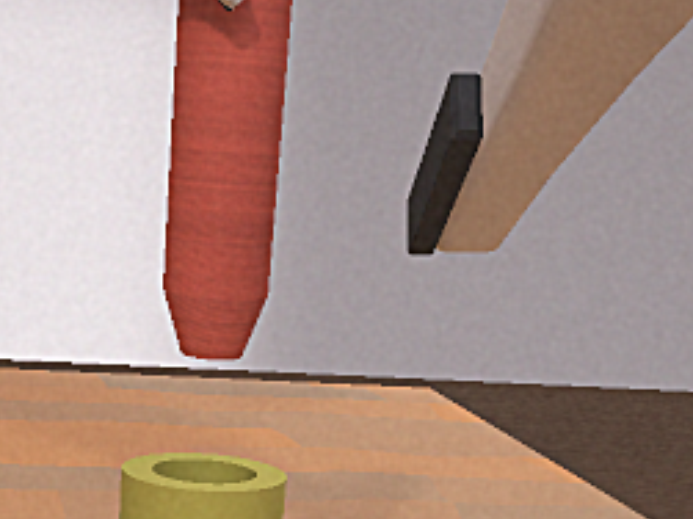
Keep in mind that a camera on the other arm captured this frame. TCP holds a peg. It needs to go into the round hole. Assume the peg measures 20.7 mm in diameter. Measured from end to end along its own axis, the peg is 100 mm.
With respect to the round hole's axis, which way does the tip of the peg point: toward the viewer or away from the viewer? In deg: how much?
away, 2 deg

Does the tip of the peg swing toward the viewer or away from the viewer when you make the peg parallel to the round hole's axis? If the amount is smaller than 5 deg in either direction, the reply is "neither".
neither

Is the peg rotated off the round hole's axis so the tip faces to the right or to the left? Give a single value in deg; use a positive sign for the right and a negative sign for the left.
0

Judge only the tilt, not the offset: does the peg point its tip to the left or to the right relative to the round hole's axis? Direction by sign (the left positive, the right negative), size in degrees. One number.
0

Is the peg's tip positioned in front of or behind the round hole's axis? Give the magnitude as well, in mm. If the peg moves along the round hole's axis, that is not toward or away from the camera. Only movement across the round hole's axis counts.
Hard to tell from this view: probably between 2 mm in front and 9 mm behind. I'd look again from closer, or from another side.

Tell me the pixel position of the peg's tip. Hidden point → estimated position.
x=211, y=354

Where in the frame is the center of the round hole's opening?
x=204, y=471

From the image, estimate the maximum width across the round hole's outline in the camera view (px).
105 px

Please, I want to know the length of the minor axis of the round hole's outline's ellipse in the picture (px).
24 px

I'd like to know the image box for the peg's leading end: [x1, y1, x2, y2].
[181, 348, 241, 360]

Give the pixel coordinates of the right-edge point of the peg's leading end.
x=241, y=356

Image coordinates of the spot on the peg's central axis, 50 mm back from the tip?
x=229, y=85

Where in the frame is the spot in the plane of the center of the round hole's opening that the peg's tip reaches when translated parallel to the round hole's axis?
x=204, y=465
